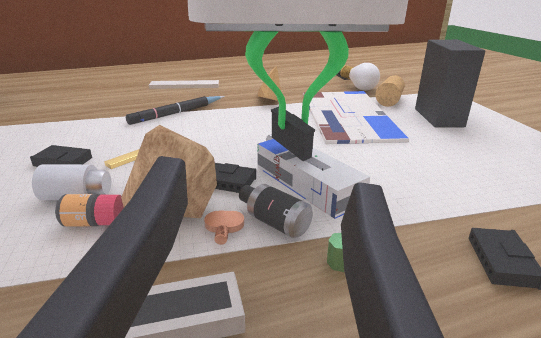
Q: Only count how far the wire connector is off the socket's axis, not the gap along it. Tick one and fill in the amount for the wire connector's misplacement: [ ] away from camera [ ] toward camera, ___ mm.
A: Away from camera, 8.0 mm
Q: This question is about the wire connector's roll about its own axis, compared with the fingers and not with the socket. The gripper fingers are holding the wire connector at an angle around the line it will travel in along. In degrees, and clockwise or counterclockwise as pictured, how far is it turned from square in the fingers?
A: 24 degrees, counterclockwise
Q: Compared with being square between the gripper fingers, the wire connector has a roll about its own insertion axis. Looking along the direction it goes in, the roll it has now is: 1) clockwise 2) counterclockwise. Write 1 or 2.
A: 2
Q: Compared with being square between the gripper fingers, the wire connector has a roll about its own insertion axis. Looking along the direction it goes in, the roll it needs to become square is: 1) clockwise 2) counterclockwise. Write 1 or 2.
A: 1
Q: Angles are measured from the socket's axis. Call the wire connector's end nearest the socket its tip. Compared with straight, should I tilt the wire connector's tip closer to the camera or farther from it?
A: Closer to the camera.
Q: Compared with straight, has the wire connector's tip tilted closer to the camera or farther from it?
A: Farther from the camera.
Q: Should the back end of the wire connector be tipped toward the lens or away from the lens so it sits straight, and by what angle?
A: Away from the lens, 10°
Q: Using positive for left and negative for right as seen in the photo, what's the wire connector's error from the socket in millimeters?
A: +14.0 mm
